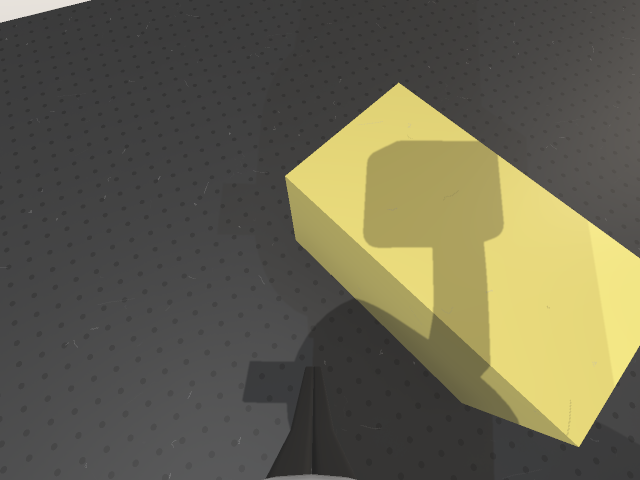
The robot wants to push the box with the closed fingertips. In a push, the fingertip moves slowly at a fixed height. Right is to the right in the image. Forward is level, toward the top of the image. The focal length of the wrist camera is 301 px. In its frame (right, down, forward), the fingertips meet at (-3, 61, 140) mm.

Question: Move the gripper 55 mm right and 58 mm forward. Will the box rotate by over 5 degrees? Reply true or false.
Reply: true

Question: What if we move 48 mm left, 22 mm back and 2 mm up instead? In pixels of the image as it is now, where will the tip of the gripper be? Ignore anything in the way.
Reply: (200, 427)

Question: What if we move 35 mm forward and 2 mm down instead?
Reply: (313, 295)

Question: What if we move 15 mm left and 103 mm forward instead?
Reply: (289, 177)
